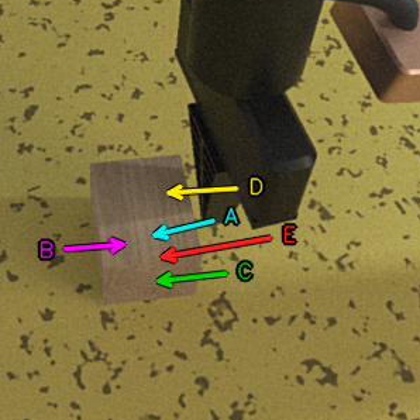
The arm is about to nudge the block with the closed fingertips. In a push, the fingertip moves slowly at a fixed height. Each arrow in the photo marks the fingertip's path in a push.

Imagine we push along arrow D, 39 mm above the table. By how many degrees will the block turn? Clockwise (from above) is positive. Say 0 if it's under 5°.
-14
